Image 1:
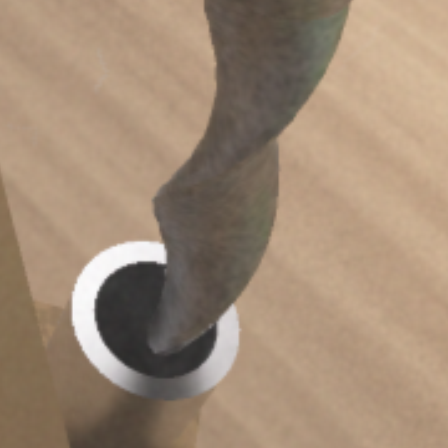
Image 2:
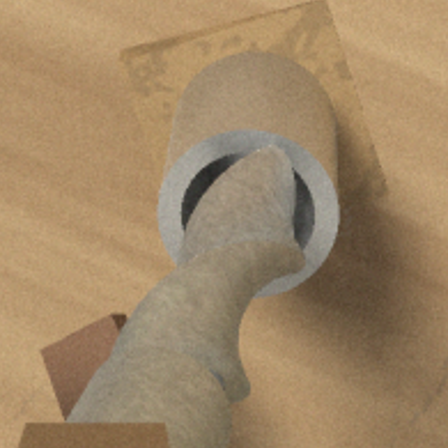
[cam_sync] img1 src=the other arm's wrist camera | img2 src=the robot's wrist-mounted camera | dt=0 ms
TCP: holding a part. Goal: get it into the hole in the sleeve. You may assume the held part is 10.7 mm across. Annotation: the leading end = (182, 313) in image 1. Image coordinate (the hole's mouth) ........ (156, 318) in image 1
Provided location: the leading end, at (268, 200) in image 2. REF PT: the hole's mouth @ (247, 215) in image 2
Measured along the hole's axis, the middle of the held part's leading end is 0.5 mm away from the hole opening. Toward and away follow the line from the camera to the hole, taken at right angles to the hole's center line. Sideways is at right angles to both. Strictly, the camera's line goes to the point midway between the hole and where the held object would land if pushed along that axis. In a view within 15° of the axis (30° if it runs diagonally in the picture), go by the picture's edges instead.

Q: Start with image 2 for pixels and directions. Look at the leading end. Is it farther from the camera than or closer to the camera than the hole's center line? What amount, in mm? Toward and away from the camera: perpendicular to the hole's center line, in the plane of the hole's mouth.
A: closer, 1.8 mm
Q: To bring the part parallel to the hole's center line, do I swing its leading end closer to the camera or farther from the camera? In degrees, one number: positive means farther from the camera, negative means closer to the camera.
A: -1
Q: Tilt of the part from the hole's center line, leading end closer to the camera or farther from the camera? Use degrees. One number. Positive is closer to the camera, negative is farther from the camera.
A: -1
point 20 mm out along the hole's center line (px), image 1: (217, 215)
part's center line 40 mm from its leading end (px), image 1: (266, 29)
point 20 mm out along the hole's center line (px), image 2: (240, 305)
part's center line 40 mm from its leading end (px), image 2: (176, 378)
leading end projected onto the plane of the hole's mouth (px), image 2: (269, 198)
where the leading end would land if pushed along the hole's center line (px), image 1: (181, 316)
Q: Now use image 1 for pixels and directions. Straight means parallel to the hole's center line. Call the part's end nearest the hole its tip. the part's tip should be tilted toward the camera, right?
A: no
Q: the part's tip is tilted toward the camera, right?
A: yes
